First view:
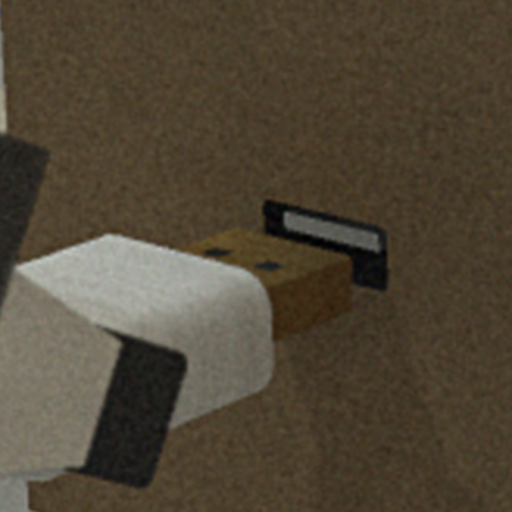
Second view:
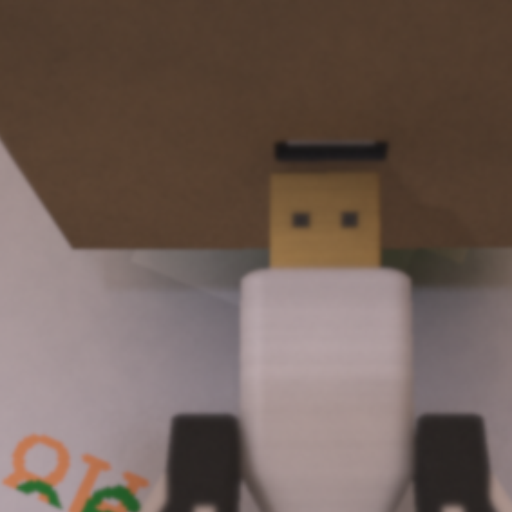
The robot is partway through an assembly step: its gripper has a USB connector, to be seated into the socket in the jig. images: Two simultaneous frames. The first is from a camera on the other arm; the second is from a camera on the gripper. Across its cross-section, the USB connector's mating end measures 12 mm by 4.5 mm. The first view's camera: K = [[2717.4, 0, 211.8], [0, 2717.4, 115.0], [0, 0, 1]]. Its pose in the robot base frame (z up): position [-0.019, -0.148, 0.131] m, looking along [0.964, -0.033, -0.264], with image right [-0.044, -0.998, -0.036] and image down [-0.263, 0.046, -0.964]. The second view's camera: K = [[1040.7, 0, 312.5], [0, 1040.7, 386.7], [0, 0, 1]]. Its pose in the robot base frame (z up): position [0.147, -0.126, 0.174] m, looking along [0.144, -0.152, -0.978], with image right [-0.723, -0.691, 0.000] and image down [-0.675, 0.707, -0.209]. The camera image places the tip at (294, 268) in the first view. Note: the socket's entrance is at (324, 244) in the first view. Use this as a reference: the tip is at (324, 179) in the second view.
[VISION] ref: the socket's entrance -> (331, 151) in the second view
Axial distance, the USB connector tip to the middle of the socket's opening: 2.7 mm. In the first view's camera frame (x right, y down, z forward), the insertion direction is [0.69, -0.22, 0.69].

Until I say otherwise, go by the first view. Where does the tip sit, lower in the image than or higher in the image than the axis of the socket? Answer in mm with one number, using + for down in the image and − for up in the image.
0.9
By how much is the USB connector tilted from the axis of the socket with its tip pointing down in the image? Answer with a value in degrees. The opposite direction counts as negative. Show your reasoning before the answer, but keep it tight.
Tip at (294, 268)
10 mm back along its center line: (204, 302)
If it were straight, that would be at (204, 302)
The difference has a component of 0.0 px up in the image
At about 13.5 px/mm, that's 0.0 / 13.5 = 0.0 mm
Its tail end leans asin(0.0 / 10) = 0° that way
Answer: 0
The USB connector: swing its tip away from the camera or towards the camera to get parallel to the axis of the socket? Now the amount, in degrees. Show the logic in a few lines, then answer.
Tip at (294, 268)
10 mm back along its center line: (204, 302)
If it were straight, that would be at (204, 302)
The difference has a component of 0.0 px away from the camera
At about 9.1 px/mm, that's 0.0 / 9.1 = 0.0 mm
Its tail end leans asin(0.0 / 10) = 0° that way
Answer: 0 deg
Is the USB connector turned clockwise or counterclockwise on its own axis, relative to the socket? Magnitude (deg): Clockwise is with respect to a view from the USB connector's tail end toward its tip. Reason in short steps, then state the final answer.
Across its tip, its midline runs from (293, 240) to (295, 296)
Matched to the socket, that would run from (293, 240) to (295, 296)
So it's rolled about 0°
Answer: 0 deg
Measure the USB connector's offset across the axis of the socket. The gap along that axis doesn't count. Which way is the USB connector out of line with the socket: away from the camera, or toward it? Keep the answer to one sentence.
It is out of line away from the camera.
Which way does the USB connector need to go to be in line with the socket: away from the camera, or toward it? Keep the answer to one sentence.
It needs to go toward the camera.
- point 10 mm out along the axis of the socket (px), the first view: (236, 278)
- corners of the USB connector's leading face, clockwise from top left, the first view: (236, 226), (353, 255), (354, 312), (238, 280)
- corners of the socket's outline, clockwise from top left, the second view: (273, 141), (389, 140), (386, 161), (275, 161)
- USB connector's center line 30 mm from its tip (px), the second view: (327, 443)
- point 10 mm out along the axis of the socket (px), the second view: (331, 236)
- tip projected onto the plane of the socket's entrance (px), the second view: (324, 156)
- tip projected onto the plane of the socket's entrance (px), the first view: (317, 259)
